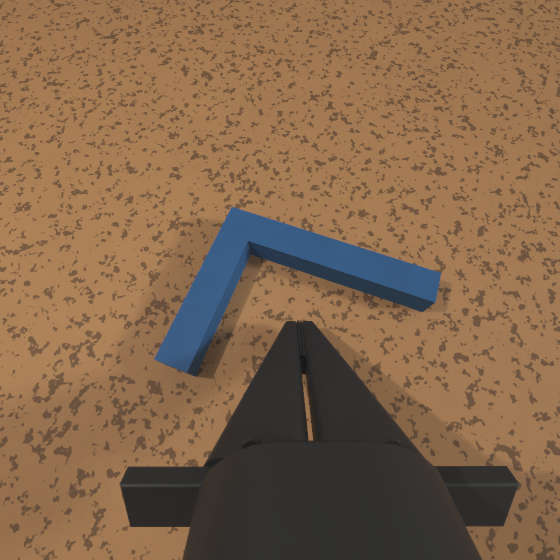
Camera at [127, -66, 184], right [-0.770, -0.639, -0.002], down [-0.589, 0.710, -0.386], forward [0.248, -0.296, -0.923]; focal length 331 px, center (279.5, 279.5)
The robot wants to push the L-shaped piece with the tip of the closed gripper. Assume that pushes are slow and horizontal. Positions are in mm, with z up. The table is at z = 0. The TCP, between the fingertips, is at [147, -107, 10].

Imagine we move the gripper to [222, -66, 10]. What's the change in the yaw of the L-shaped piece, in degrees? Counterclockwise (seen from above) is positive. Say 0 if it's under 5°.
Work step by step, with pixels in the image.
The push goes from [299, 329] to [147, 299].
In the image, it goes mostly left.
The center of mass is at [281, 274].
The push's line passes below the center of mass.
Pushing left, below the center of mass, turns it clockwise.
Answer: -25
